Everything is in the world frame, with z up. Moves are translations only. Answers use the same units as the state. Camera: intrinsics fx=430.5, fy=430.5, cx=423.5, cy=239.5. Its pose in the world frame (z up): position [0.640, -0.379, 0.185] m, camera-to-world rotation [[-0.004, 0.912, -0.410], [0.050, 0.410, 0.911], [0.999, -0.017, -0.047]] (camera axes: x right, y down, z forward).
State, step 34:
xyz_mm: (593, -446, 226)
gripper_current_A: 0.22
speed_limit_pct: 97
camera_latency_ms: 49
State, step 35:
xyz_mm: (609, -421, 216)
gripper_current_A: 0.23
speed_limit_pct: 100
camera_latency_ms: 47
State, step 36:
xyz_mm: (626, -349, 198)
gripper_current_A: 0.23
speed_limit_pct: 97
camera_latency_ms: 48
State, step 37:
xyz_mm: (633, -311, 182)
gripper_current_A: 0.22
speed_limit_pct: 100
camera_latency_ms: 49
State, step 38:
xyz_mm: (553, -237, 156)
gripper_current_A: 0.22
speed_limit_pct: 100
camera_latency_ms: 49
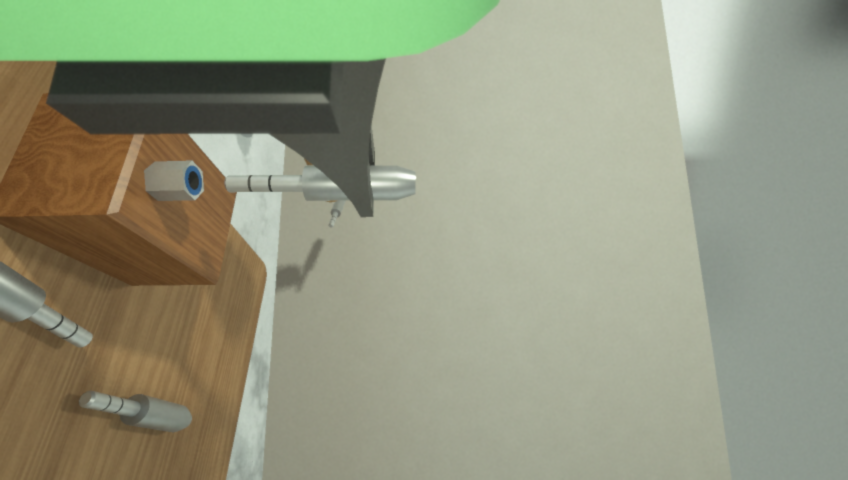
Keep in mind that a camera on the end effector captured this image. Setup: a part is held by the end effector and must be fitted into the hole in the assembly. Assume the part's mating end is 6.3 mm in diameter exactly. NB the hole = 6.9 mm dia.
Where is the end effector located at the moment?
(553, -237, 156)
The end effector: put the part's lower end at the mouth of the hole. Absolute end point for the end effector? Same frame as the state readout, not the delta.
(555, -243, 147)
